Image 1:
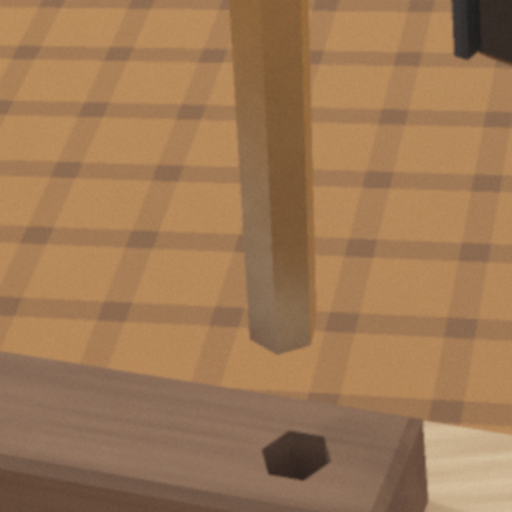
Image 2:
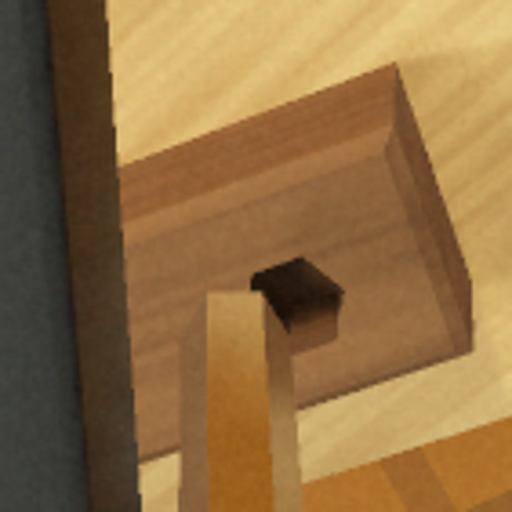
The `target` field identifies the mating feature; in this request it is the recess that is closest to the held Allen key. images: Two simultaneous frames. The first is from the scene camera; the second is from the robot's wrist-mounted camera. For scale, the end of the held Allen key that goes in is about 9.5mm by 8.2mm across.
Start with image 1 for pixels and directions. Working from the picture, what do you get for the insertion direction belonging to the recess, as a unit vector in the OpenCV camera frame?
[0.11, 0.75, 0.66]

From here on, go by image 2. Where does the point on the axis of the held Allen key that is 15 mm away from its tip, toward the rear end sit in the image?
(238, 417)

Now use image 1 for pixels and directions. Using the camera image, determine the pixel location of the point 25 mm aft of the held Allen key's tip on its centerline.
(277, 187)

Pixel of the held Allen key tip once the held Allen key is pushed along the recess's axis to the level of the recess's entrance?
(295, 422)

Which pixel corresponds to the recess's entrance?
(296, 455)

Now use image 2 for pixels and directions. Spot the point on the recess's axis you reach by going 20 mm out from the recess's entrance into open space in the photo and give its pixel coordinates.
(283, 408)

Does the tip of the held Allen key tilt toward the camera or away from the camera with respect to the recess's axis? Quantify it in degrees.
away, 1 deg

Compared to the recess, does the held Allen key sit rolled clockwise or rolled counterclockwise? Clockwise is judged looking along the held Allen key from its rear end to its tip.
clockwise

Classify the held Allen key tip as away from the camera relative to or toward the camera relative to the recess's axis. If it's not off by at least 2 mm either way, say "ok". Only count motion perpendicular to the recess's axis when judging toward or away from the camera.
toward

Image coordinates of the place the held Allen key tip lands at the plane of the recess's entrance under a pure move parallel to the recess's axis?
(247, 256)

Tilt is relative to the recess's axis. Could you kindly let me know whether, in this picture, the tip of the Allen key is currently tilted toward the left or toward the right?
The tip is tilted toward the left.

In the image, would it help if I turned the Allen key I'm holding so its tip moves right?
Yes

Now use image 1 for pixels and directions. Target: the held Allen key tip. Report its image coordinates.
(283, 333)

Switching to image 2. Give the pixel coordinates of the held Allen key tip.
(235, 335)

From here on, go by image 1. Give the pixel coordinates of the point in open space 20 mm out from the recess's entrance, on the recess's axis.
(281, 345)

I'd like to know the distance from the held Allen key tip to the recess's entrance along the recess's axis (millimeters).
16 mm

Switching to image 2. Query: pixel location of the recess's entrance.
(294, 307)
